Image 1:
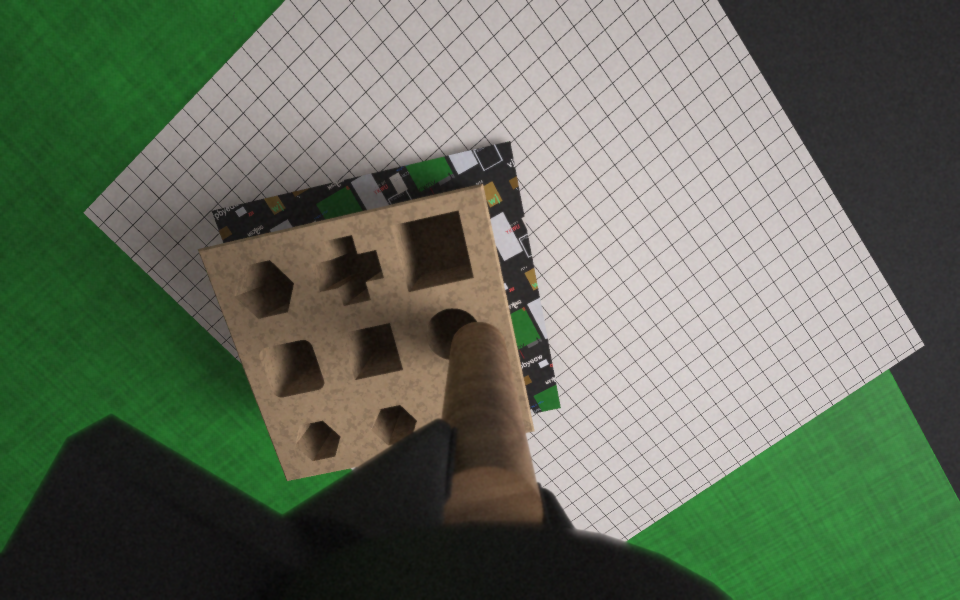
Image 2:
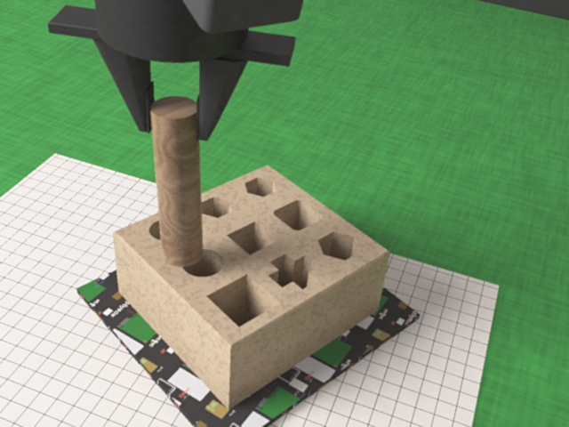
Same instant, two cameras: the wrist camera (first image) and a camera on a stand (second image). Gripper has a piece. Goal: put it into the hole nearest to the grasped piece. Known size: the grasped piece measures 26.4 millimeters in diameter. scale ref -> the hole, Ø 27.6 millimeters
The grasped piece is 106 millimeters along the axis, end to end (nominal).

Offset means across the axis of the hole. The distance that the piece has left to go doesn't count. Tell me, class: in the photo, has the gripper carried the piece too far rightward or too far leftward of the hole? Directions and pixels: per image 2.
It has carried it too far leftward.
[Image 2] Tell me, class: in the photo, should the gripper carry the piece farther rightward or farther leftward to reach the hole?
It should carry it farther rightward.
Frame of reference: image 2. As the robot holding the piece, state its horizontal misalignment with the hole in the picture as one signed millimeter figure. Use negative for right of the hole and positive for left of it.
+12.9 mm
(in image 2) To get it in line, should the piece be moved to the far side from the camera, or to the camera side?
To the far side from the camera, 1.7 mm.
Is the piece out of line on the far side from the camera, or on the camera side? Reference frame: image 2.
On the camera side, 1.7 mm.
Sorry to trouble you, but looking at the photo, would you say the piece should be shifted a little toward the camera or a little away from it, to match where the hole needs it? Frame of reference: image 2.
away
